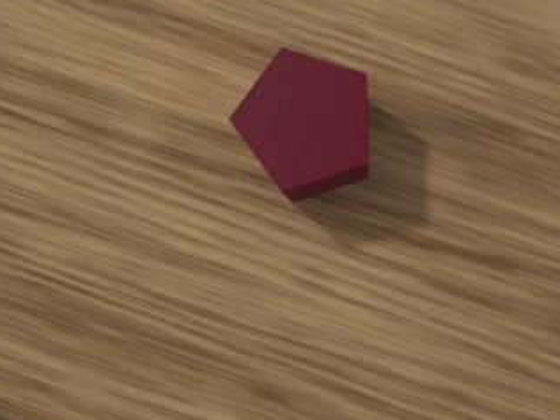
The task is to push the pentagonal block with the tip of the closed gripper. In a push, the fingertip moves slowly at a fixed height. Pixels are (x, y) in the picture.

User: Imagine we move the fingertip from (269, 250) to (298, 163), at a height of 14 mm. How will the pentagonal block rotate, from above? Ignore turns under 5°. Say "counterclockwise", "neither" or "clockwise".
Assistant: neither
